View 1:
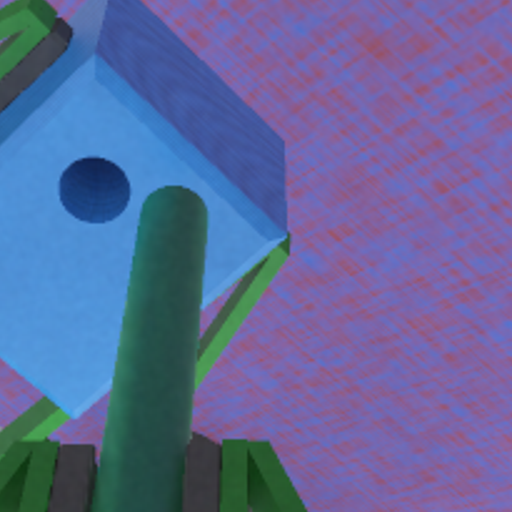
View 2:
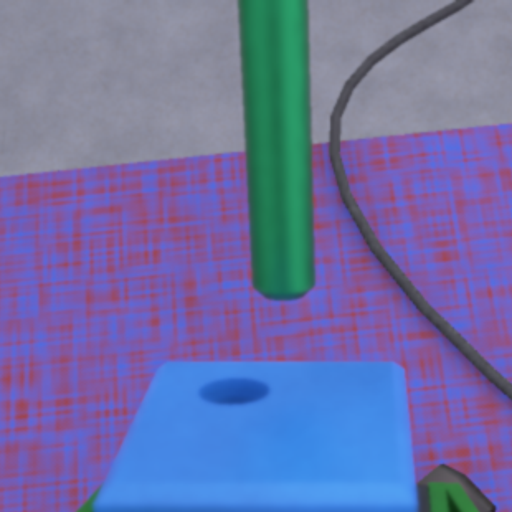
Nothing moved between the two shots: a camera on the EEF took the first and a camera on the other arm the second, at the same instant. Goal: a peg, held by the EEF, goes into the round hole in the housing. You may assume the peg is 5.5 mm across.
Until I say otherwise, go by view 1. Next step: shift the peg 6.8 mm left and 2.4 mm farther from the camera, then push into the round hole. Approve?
Yes. It's already straight, so go ahead.
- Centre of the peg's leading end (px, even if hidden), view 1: (175, 212)
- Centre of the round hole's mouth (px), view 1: (94, 190)
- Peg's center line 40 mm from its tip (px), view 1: (139, 497)
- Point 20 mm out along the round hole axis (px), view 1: (71, 302)
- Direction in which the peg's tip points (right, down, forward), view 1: [0.03, -0.51, 0.86]
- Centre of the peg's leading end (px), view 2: (284, 294)
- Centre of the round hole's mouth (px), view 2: (234, 391)
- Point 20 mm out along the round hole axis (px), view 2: (221, 154)
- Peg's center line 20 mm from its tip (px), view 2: (275, 55)
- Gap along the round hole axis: 6.8 mm
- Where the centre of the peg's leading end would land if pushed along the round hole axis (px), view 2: (286, 366)
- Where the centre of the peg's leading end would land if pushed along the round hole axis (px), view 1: (178, 177)
